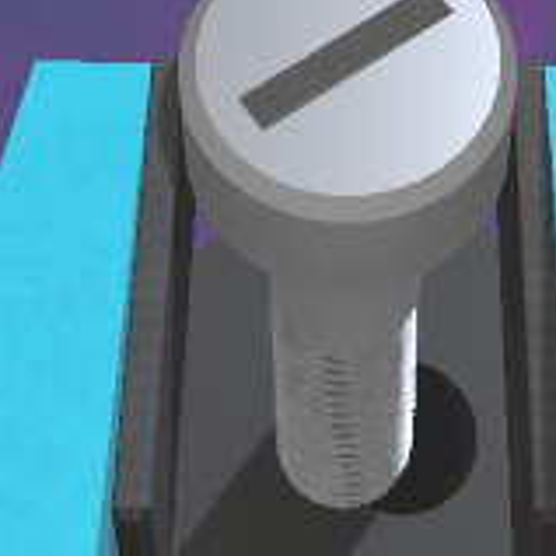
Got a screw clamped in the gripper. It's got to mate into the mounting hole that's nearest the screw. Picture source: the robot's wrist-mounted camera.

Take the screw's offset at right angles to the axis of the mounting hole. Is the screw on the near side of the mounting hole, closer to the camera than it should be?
Yes

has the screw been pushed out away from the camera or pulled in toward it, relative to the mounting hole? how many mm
pulled in toward the camera, 1 mm

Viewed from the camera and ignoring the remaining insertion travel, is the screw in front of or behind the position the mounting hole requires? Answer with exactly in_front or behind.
in_front

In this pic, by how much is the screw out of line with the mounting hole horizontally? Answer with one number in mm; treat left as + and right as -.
+4 mm
